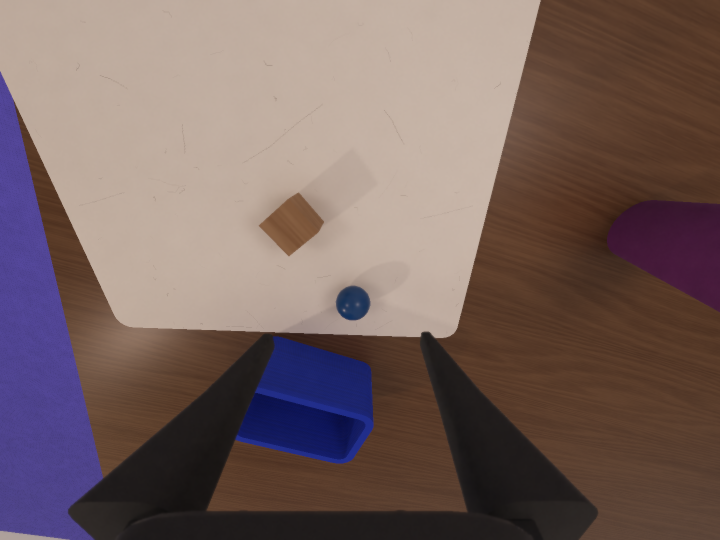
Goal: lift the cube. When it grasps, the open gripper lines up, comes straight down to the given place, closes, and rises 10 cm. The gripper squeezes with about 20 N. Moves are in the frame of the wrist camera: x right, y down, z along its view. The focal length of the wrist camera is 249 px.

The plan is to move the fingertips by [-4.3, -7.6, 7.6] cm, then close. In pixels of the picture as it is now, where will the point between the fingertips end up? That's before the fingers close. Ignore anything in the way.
[300, 225]

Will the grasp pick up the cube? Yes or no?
Yes

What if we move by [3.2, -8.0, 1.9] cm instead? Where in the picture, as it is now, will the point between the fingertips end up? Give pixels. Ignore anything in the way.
[399, 201]

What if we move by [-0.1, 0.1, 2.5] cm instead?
[347, 330]

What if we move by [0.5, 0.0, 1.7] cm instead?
[355, 332]

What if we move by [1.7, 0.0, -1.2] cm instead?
[378, 346]

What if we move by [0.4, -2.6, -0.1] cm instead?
[354, 291]

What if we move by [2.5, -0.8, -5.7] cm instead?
[414, 365]

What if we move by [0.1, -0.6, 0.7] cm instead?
[349, 326]

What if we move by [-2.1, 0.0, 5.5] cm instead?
[322, 319]
